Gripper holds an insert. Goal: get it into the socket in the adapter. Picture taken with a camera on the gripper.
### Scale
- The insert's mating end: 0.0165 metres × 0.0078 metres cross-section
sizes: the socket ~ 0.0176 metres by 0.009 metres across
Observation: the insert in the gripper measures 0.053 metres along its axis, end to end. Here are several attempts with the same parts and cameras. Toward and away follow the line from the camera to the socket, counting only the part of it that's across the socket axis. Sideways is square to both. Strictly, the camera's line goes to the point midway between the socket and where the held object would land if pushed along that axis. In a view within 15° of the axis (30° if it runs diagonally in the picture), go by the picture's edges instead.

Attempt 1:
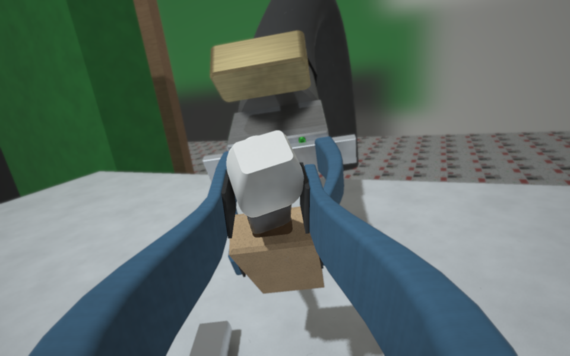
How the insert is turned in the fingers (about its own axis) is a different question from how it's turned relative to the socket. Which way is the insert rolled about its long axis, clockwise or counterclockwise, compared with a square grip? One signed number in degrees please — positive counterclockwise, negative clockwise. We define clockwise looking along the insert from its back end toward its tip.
17
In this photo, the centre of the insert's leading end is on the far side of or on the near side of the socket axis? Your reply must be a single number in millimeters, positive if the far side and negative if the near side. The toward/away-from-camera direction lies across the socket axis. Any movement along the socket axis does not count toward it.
-1.6
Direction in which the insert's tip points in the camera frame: [-0.01, 0.48, 0.88]

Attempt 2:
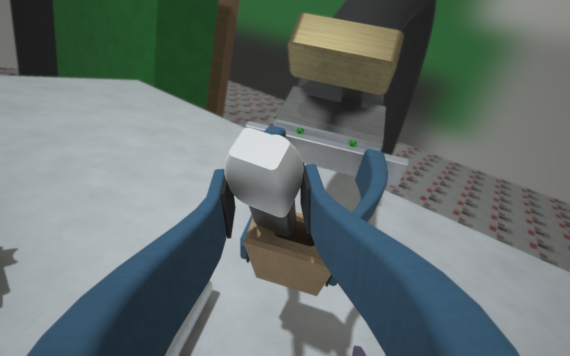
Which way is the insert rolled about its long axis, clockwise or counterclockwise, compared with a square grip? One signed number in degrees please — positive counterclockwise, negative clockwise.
-28
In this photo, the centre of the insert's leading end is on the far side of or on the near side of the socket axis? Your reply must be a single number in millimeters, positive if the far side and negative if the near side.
2.2
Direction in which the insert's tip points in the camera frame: [0.06, 0.52, 0.85]

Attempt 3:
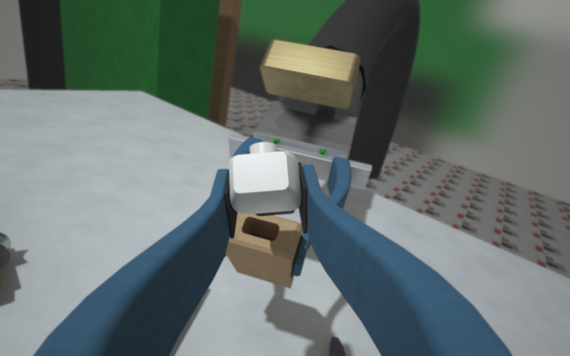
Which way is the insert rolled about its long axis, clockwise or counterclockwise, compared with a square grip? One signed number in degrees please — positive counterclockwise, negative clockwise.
1
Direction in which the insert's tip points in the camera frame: [0.05, 0.26, 0.96]
